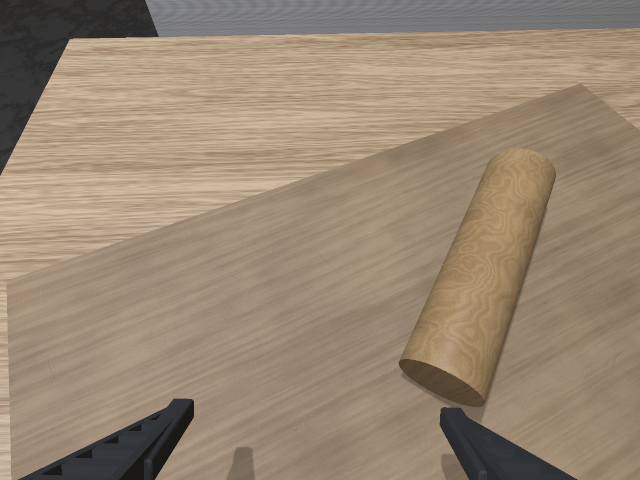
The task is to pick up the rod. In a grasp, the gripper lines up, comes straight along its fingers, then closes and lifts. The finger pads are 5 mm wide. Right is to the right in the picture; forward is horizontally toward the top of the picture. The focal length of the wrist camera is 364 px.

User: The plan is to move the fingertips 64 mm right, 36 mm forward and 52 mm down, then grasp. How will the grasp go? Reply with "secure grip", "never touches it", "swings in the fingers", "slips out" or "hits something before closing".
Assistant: secure grip

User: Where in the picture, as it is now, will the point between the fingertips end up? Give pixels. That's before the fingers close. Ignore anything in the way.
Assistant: [438, 347]

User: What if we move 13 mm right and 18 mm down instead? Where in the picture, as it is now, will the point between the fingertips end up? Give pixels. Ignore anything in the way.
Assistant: [348, 417]

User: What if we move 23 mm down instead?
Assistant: [316, 418]

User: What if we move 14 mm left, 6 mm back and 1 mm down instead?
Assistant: [277, 430]
